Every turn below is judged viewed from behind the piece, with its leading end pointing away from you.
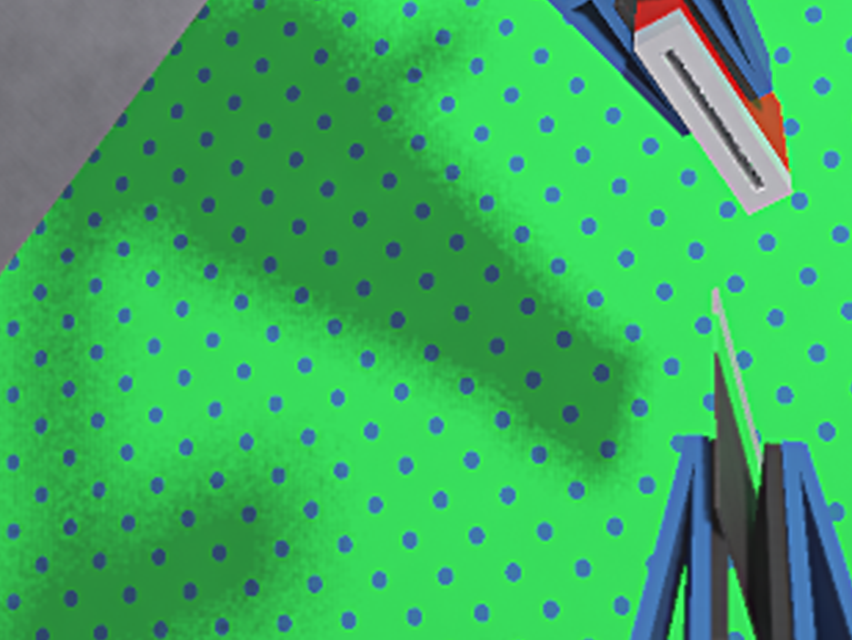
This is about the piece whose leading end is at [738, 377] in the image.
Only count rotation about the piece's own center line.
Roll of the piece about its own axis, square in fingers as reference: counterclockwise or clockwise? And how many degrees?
16° counterclockwise
